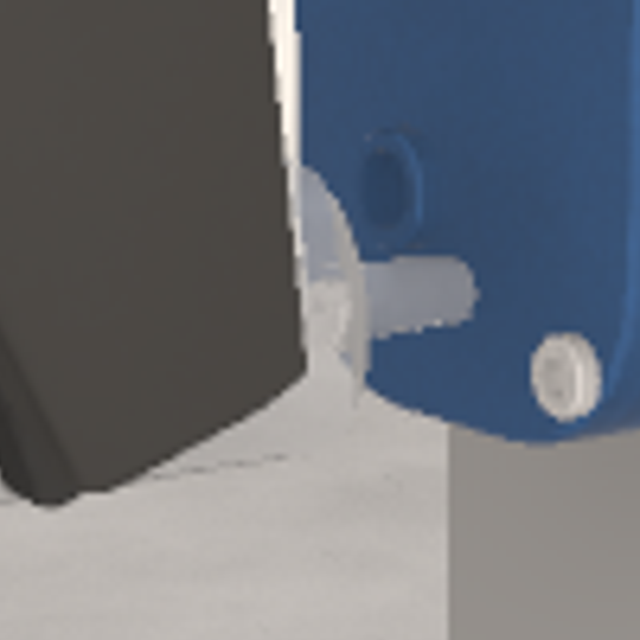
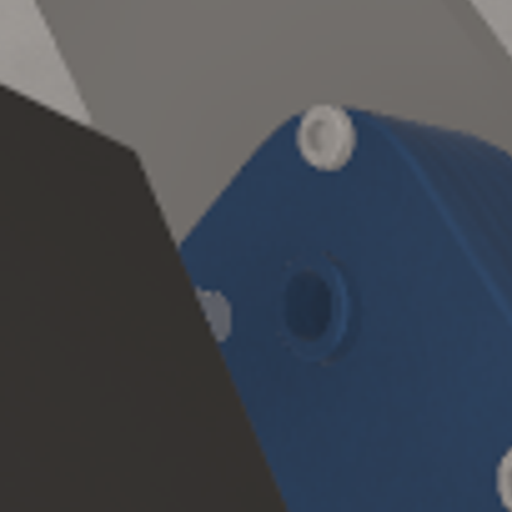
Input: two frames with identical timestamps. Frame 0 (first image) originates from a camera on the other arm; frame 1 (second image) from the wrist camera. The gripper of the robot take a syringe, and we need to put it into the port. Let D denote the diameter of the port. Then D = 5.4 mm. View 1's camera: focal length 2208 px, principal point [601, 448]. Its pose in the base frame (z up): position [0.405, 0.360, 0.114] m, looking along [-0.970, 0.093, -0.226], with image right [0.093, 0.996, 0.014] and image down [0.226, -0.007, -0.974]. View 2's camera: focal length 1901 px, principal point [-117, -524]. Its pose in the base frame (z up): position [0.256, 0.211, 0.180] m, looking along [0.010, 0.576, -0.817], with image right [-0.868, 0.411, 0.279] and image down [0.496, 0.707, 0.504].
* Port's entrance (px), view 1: [383, 190]
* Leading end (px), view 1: [457, 290]
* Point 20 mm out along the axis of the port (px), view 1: [101, 210]
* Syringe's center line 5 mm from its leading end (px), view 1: [390, 297]
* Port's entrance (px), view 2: [307, 305]
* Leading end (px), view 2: [215, 319]
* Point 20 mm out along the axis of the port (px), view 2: [116, 277]
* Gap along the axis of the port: 0.3 mm
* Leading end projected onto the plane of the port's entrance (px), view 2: [218, 319]
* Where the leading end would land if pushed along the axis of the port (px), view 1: [461, 289]
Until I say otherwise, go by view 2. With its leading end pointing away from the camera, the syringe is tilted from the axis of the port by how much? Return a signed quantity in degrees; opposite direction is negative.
0
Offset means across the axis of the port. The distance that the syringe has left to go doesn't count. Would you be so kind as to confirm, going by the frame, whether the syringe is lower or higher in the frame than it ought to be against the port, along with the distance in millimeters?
Lower, 2.0 mm
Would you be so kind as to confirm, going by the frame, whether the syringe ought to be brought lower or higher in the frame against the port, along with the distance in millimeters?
Higher, 2.0 mm
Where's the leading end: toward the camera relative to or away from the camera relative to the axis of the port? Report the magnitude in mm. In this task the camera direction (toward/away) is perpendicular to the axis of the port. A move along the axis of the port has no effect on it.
Away, 10.1 mm
